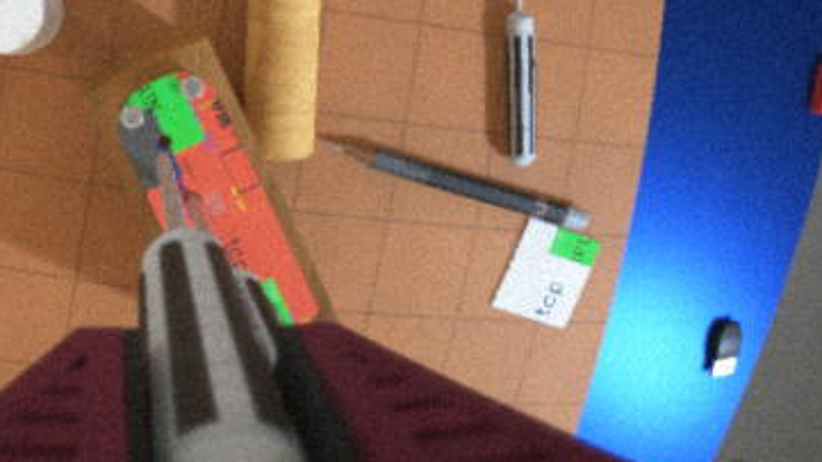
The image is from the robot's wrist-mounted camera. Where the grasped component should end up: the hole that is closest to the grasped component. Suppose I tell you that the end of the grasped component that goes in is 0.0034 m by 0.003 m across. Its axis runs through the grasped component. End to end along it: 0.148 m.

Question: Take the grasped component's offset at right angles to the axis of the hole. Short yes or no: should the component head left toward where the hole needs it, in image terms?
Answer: No
